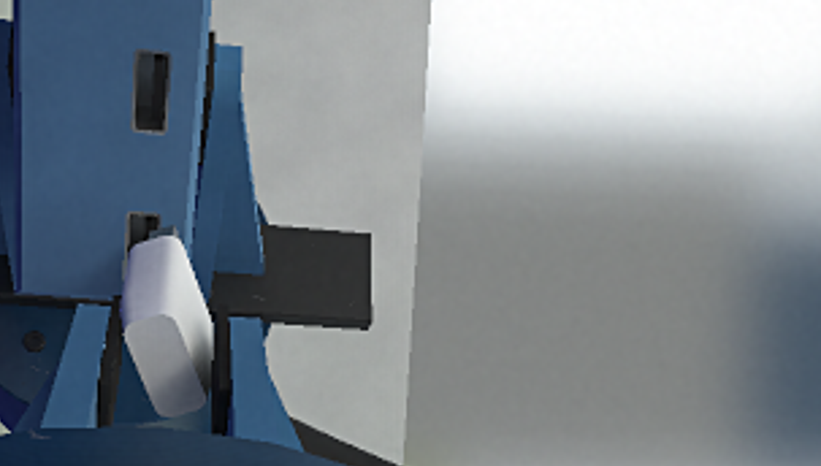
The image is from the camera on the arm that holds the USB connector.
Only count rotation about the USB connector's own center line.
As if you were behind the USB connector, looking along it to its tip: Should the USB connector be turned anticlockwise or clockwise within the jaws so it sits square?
Clockwise
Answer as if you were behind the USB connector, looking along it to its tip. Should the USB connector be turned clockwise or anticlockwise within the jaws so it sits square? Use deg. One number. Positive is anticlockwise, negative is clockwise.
-23
